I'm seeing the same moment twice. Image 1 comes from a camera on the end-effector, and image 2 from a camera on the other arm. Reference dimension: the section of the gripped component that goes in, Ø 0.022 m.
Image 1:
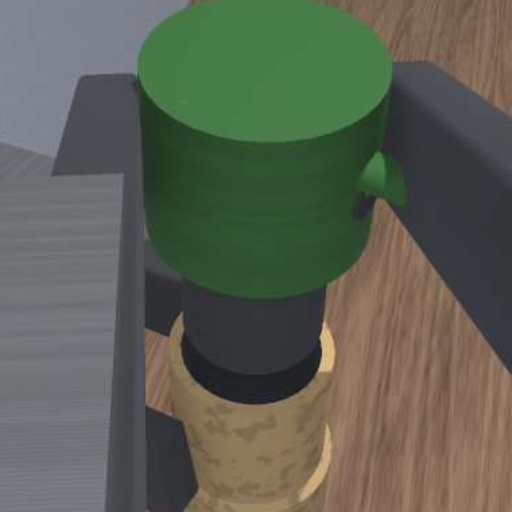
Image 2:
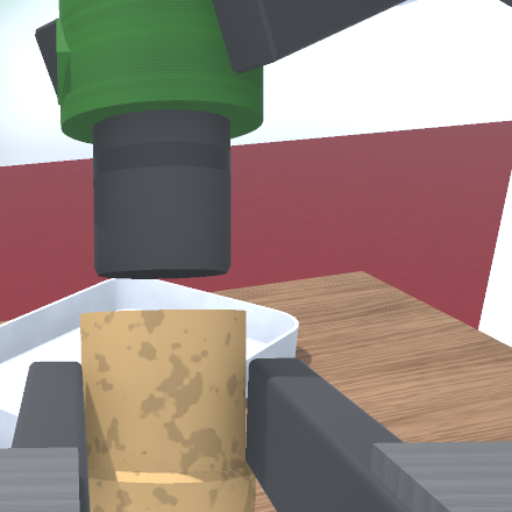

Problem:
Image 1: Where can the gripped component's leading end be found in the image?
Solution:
[252, 321]
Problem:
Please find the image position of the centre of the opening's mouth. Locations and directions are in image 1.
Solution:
[250, 346]
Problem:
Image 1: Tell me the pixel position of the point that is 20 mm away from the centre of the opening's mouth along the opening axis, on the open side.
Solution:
[254, 260]
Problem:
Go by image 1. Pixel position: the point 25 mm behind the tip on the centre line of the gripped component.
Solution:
[257, 206]
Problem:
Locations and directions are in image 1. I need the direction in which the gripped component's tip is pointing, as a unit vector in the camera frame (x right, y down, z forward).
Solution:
[0.04, 0.76, 0.65]
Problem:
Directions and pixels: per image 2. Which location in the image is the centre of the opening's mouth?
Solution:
[162, 312]
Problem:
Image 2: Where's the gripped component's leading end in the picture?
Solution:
[162, 274]
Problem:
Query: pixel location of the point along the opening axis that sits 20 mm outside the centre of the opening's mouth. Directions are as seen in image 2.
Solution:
[161, 187]
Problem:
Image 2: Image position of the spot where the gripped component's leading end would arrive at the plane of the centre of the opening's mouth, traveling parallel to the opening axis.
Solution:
[162, 312]
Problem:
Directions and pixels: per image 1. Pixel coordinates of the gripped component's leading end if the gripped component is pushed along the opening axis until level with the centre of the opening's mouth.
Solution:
[250, 346]
